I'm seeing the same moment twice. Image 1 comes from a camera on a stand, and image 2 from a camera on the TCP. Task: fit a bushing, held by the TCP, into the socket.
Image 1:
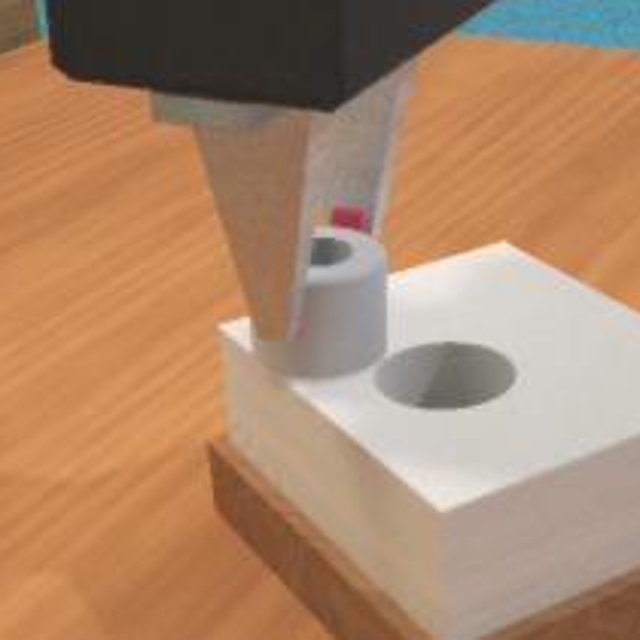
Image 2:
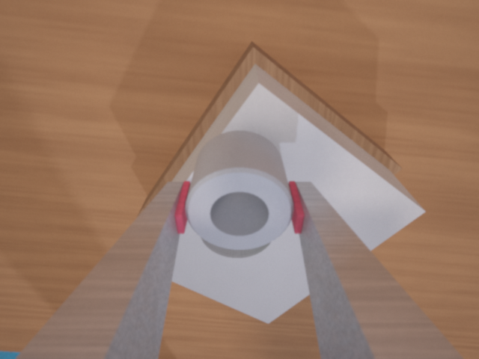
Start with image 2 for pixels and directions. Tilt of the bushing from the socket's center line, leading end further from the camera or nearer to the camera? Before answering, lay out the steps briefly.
If it were straight, the bushing would be seen about 31° from end-on
It's seen about 33° from end-on
Its back end leans 33 - 31 = 2° further from the camera, so its leading end points nearer to the camera
Final answer: Nearer
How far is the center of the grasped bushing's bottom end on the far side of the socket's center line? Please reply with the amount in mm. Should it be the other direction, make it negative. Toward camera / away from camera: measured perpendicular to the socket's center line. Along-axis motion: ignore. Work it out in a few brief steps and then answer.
Image 2: leading end at [239, 170], socket at [236, 232]
Image 1: leading end at [319, 346], socket at [445, 374]
Let g be the gap along the axis, d the offset away from image 2's camera, and s the offset to the right in image 2
s ≈ 0.4 mm
In image 2 it looks -20.9 mm out along the axis: 0.68 g + 0.73 d = -20.9
In image 1 it looks 7.3 mm out along the axis: 0.88 g - 0.19 d + 0.43 s = 7.3
Solving: g = 1.6 mm, d = -30.1 mm
Final answer: -30.1
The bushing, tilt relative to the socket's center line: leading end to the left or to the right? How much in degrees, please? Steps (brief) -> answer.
Leading end at [239, 170]
20 mm back along its center line: [239, 208]
If it were straight, that would be at [238, 206]
The difference has a component of 1.0 px to the right
At about 3.51 px/mm, that's 1.0 / 3.51 = 0.3 mm
Its back end leans asin(0.3 / 20) = 1° that way, so its leading end points to the left
Final answer: Left, 1°
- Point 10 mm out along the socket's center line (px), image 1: [443, 332]
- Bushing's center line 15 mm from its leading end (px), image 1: [317, 284]
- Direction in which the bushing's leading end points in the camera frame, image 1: [0.00, 0.92, 0.39]
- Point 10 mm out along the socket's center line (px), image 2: [236, 250]
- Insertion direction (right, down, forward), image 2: [0.01, -0.54, 0.84]
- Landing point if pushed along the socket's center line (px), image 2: [239, 168]
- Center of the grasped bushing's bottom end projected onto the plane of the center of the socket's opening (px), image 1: [320, 353]
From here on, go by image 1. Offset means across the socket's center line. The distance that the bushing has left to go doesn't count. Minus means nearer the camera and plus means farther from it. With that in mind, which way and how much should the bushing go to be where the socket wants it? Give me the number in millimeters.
-13.7 mm
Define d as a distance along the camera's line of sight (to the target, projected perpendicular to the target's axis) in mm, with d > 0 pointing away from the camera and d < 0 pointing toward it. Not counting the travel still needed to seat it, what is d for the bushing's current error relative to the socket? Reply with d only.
13.7
